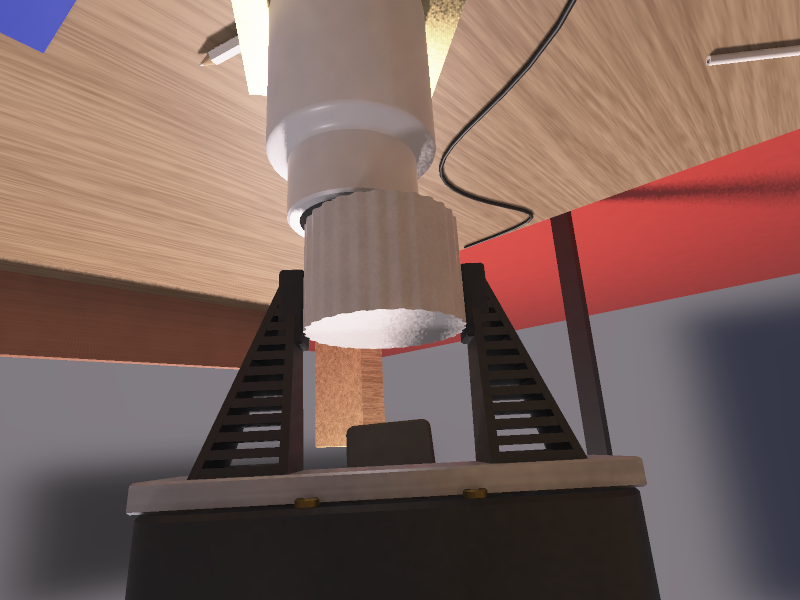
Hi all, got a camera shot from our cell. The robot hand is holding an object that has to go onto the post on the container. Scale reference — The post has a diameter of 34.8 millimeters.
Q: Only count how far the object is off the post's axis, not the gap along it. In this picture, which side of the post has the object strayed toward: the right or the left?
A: It has strayed toward the right.

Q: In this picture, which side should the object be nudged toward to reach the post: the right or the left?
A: It should be nudged toward the left.

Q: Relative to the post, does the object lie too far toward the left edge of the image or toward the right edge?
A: It lies too far toward the right edge.

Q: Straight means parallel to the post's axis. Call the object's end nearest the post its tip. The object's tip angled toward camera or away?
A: away

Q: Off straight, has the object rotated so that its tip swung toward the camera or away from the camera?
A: Away from the camera
